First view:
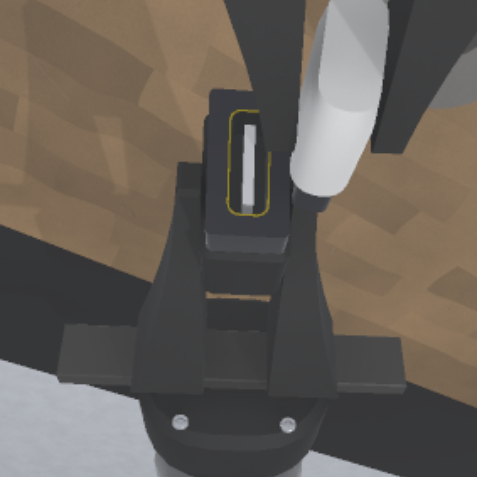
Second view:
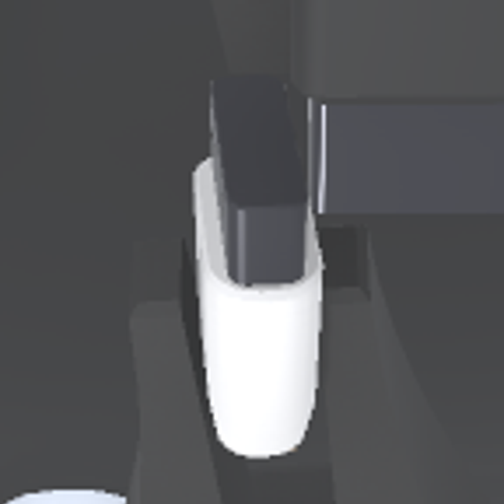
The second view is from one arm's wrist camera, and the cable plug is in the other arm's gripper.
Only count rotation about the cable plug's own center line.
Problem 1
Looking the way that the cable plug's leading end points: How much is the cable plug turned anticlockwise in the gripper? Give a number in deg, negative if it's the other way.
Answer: -7
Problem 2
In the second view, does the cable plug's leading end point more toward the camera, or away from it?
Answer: Toward
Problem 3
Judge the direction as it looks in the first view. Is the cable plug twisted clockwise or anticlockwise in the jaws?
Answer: Clockwise
